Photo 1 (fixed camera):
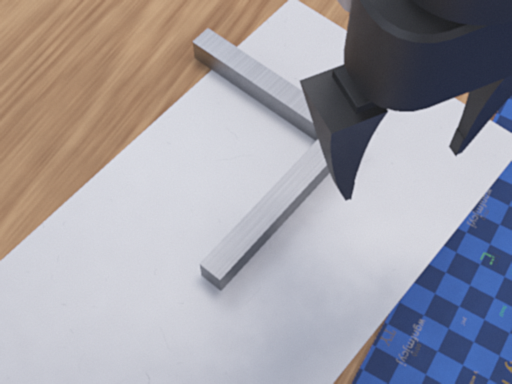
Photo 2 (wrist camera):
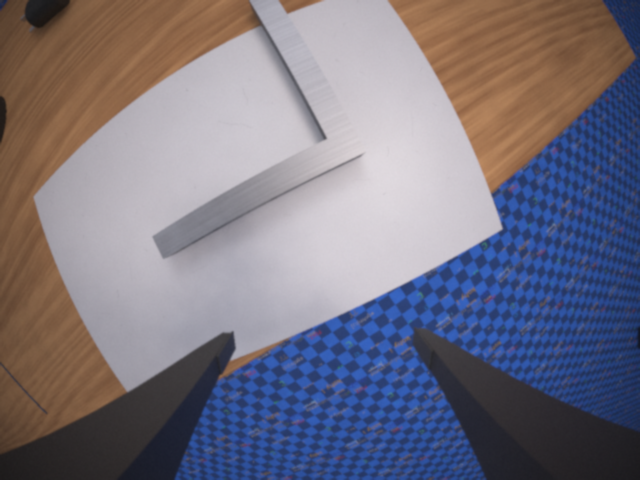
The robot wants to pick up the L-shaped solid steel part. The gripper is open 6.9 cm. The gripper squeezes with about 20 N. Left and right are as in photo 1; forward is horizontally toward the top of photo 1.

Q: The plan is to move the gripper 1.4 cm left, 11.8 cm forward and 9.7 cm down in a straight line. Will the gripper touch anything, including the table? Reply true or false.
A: true
